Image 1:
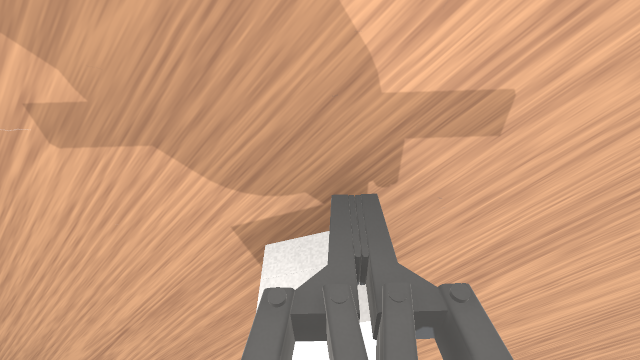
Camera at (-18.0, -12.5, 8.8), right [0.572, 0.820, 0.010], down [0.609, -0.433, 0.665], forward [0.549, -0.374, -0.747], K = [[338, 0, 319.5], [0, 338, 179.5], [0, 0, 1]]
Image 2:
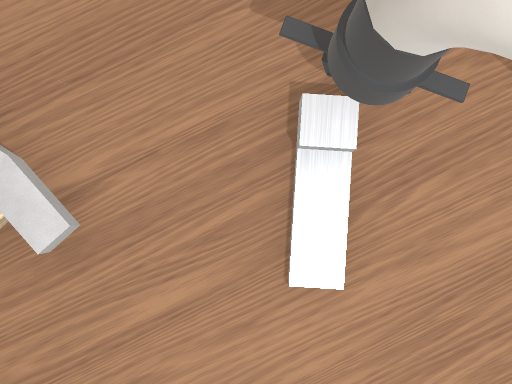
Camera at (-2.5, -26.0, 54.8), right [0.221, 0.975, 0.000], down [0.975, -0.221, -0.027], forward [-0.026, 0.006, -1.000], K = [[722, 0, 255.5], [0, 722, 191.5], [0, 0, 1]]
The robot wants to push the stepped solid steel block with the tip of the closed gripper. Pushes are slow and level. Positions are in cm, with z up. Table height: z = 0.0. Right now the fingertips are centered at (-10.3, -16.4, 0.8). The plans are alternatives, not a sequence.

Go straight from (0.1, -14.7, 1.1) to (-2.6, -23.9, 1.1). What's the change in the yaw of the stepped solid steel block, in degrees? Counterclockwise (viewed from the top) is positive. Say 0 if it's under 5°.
-48

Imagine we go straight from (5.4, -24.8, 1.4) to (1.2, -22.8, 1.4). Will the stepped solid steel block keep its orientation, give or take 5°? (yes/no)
yes

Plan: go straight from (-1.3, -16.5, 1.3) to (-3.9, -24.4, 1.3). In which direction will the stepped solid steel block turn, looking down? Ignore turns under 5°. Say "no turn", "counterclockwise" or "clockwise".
clockwise

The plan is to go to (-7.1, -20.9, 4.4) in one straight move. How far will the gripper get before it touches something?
About 1.2 cm

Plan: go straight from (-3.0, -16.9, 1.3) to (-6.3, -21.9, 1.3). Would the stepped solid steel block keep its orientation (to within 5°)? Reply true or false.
false

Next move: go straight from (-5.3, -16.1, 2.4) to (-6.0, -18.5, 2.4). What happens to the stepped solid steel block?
It slides, and turns counterclockwise by about 10° (seen from above).

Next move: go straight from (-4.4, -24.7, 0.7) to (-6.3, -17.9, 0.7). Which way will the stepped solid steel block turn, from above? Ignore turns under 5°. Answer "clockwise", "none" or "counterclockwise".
clockwise

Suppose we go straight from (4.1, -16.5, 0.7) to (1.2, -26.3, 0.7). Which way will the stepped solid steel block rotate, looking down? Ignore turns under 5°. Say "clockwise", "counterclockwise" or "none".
clockwise
